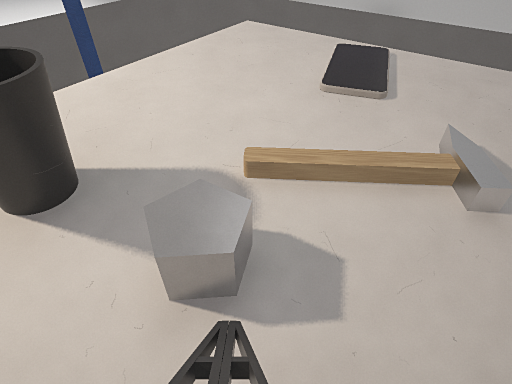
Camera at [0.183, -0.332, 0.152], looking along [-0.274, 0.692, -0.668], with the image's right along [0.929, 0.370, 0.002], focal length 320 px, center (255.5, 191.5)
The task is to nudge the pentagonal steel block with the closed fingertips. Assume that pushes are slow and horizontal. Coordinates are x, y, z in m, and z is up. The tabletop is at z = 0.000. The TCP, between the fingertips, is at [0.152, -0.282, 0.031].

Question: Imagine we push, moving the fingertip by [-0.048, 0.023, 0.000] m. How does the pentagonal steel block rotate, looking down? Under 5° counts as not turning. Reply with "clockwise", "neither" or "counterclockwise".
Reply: clockwise
